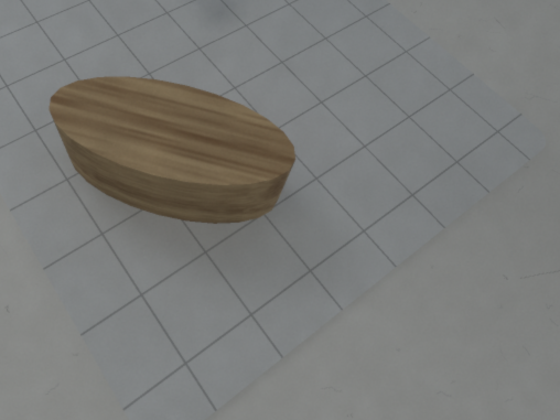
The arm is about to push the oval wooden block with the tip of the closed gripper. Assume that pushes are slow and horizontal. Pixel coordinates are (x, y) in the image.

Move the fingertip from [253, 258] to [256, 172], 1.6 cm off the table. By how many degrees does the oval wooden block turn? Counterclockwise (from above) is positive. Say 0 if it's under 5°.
36
